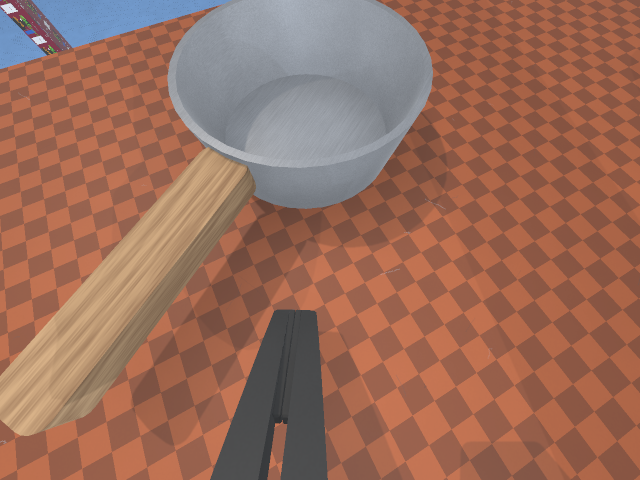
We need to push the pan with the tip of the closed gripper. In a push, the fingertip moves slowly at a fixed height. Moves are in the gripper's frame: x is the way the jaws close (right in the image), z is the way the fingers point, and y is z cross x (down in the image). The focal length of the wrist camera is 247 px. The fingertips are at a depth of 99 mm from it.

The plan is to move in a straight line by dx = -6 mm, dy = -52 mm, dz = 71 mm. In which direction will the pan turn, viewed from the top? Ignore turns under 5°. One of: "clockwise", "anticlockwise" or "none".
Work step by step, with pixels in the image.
The push goes from [295, 313] to [294, 139].
In the image, it goes mostly up.
The center of mass is at [297, 121]. Projected to the push's height, it's at [296, 117].
The push's line passes through the center of mass.
Pushing up, through the center of mass, slides it with almost no turn.
Answer: none
